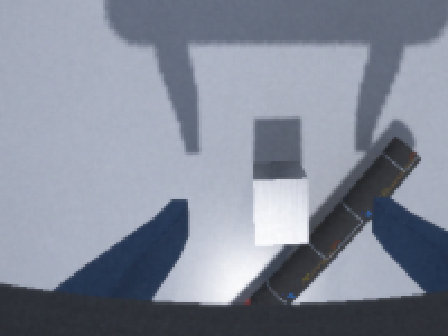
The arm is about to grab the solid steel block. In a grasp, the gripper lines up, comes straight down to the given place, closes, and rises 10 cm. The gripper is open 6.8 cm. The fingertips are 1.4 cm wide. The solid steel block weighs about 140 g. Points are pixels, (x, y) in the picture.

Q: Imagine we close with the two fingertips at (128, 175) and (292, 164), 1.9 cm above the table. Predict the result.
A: A finger hits the solid steel block on the way in.
